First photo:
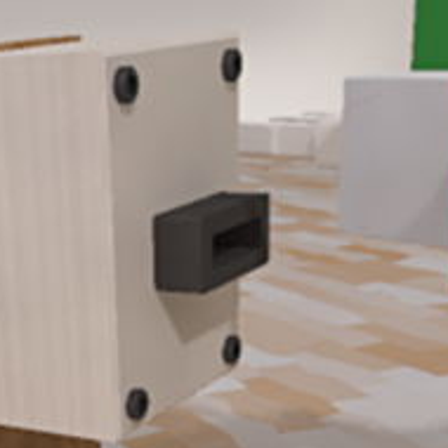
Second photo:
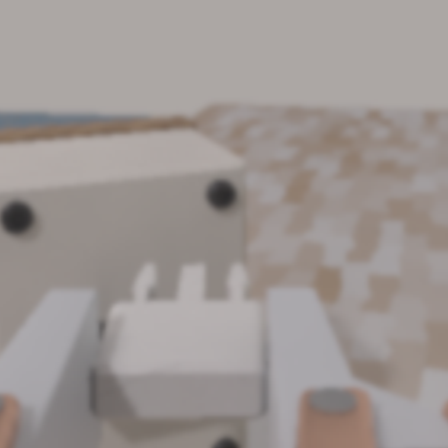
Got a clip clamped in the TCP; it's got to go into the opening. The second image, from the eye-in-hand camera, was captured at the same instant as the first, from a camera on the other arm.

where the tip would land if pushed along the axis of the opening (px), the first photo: (252, 131)
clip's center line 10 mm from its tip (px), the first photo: (318, 133)
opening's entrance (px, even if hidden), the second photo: (158, 369)
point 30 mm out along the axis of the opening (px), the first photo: (406, 248)
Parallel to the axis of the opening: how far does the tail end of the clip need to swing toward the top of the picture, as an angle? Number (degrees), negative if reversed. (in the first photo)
3
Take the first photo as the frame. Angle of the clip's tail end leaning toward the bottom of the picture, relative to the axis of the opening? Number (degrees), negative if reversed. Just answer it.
3
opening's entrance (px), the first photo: (237, 241)
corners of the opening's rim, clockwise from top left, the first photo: (211, 235), (261, 214), (261, 247), (211, 270)
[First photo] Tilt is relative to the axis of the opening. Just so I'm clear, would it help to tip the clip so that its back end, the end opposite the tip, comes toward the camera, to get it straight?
No
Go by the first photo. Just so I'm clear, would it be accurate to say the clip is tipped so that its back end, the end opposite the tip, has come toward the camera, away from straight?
Yes
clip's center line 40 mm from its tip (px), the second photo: (179, 393)
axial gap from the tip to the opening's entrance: 4 mm
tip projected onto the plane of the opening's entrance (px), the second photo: (187, 269)
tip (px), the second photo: (194, 277)
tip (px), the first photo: (274, 131)
